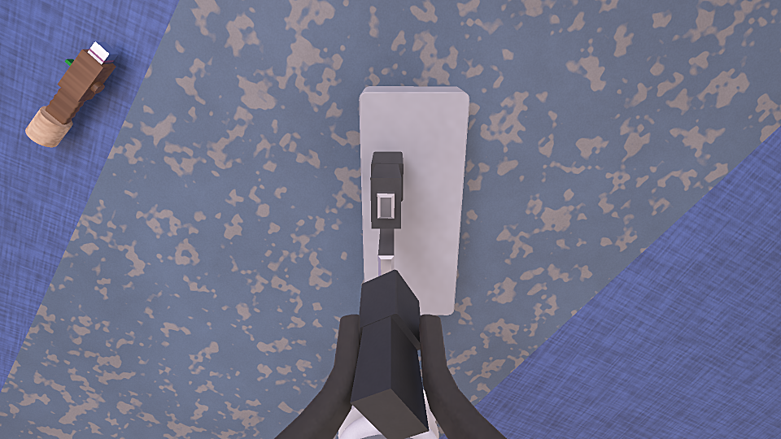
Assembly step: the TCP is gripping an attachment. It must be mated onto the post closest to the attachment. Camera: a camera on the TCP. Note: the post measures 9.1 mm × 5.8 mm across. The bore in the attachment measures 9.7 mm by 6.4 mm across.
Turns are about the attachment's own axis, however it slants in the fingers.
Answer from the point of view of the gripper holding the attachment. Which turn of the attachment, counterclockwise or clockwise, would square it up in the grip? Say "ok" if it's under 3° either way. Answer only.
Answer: clockwise
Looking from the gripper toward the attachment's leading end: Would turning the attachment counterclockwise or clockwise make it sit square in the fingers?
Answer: clockwise
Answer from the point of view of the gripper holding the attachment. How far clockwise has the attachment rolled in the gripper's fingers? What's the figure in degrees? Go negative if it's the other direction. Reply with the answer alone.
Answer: -29
